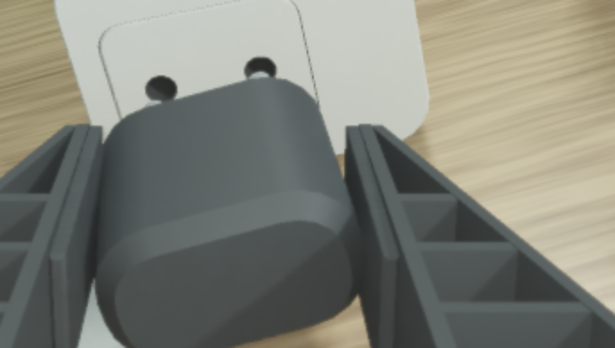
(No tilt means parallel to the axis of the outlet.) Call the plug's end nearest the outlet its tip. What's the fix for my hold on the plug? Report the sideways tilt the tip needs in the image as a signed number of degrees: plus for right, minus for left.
4.6°

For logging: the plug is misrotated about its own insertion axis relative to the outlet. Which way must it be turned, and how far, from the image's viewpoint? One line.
clockwise 2.0 degrees

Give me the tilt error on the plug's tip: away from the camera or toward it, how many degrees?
Away from the camera, 3.3°

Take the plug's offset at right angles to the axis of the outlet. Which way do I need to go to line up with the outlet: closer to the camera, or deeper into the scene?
Deeper into the scene.

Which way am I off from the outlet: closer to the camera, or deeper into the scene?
Closer to the camera.

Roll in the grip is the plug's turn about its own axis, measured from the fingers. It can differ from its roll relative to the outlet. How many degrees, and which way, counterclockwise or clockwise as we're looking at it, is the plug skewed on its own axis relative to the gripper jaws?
14.6 degrees counterclockwise

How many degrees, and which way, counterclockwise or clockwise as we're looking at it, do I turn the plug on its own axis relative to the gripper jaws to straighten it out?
14.6 degrees clockwise

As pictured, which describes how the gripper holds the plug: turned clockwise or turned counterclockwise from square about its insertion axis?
It's held turned counterclockwise from square.
